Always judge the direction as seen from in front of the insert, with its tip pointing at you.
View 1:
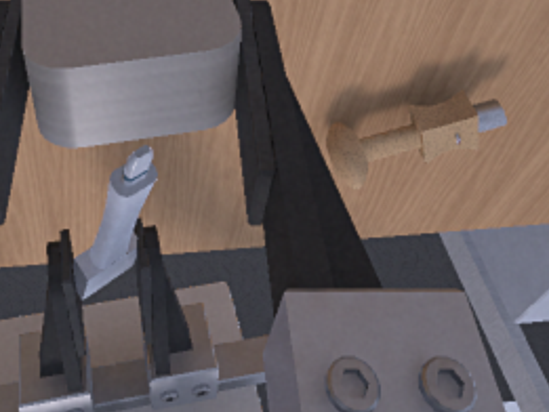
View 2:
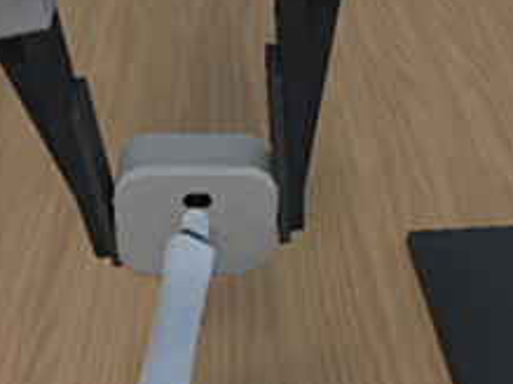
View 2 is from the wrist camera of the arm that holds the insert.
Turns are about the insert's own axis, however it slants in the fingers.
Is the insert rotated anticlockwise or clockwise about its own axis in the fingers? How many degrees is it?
26 degrees anticlockwise
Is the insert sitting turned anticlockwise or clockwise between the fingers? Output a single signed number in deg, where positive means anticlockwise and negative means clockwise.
26
